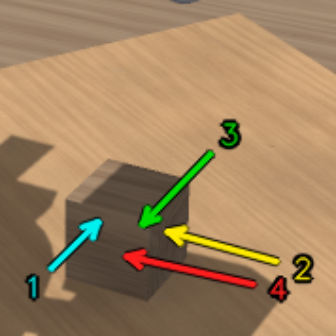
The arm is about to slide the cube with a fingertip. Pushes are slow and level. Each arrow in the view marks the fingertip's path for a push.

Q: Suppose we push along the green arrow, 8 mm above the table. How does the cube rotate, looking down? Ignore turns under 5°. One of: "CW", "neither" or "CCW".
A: neither
